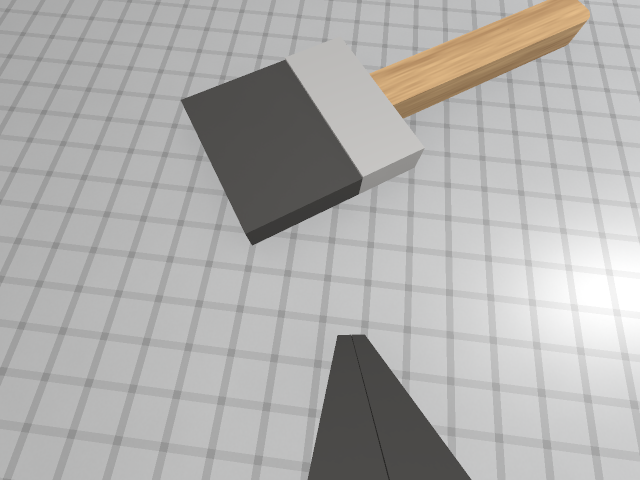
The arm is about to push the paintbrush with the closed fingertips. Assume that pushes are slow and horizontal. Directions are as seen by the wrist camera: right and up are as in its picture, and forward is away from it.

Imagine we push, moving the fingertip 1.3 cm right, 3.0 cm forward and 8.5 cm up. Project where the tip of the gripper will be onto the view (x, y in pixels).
[375, 115]

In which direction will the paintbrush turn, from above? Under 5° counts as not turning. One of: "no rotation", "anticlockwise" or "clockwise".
no rotation

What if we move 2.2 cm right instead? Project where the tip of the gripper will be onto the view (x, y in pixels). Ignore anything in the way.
[421, 352]

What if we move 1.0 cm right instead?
[382, 352]
